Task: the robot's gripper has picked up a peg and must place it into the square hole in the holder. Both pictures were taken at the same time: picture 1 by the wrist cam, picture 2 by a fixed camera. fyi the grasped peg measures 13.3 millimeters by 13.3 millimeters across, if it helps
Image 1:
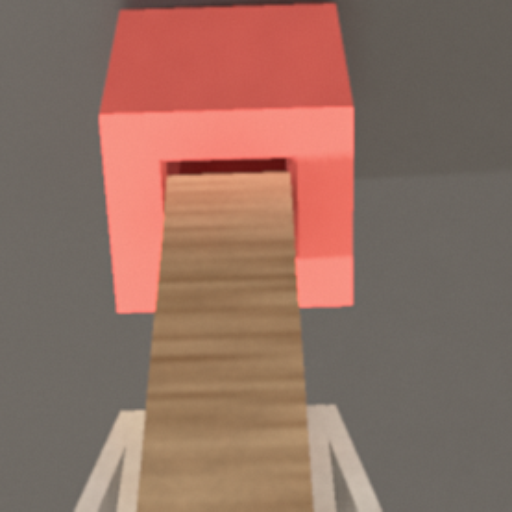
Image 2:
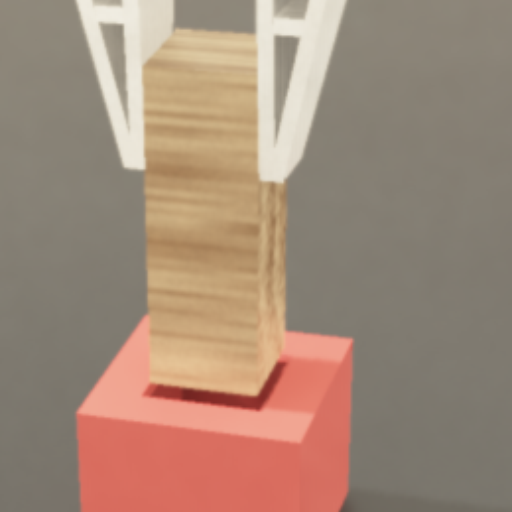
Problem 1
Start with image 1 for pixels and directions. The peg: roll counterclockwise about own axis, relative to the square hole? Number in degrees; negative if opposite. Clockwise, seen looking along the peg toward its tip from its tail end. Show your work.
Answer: Across its tip, its midline runs from (170, 225) to (290, 222)
Matched to the square hole, that would run from (170, 225) to (290, 222)
So it's rolled about 0°
Answer: 0
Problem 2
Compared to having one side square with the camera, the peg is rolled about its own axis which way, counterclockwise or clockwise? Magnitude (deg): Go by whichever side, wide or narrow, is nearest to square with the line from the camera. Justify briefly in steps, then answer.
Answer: Across its tip, its midline runs from (170, 225) to (290, 222)
Square to the camera, that would run from (170, 223) to (290, 224)
So it's rolled about 2° counterclockwise
Answer: 2° counterclockwise
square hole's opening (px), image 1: (230, 213)
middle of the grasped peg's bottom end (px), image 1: (230, 223)
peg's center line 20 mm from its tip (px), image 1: (229, 369)
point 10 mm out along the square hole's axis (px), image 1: (230, 278)
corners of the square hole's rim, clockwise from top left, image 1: (165, 164), (291, 160), (293, 260), (172, 264)
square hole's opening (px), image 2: (218, 375)
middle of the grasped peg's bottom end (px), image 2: (218, 364)
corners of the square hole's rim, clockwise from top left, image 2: (180, 344), (287, 357), (258, 408), (148, 394)
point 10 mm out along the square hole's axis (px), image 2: (218, 302)
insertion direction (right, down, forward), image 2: [0.03, 0.86, 0.51]
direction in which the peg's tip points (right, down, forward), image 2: [0.04, 0.86, 0.51]
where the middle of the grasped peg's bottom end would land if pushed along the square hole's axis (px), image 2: (218, 375)
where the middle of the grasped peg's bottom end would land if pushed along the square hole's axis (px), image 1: (230, 214)
